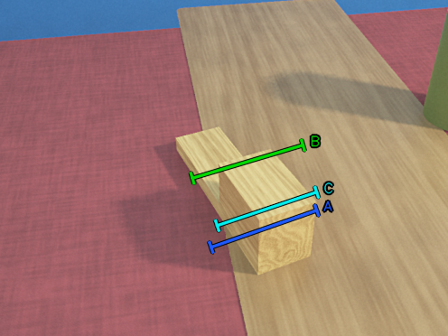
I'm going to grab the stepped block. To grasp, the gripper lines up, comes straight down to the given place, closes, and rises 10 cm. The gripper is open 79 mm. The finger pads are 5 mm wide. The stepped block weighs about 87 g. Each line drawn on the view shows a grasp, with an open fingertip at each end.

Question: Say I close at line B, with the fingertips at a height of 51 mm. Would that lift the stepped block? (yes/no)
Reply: no
